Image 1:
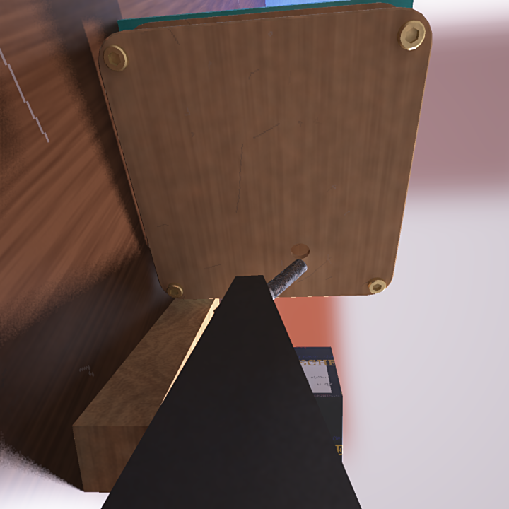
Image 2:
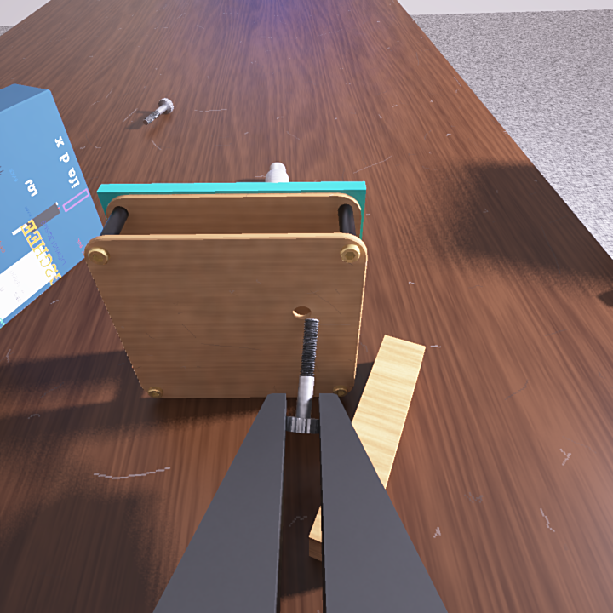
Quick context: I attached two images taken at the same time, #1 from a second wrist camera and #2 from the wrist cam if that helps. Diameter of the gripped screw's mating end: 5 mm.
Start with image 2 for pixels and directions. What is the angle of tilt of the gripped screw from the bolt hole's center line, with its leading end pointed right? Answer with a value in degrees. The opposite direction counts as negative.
5.4

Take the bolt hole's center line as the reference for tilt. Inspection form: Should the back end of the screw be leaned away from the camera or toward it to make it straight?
The back end should be leaned 33.3° toward the camera.

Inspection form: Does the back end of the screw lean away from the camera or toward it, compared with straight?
The back end leans 33.3° away from the camera.
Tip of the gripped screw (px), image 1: (300, 265)
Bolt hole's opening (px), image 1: (300, 251)
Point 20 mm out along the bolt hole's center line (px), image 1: (303, 291)
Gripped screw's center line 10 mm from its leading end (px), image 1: (283, 279)
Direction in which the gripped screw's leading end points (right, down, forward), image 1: [0.60, -0.42, 0.69]
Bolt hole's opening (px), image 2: (302, 312)
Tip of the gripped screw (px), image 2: (311, 320)
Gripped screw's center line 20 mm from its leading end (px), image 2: (306, 380)
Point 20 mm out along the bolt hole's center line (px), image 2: (301, 359)
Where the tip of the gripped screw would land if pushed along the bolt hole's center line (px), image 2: (311, 312)
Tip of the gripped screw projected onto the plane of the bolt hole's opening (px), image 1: (300, 259)
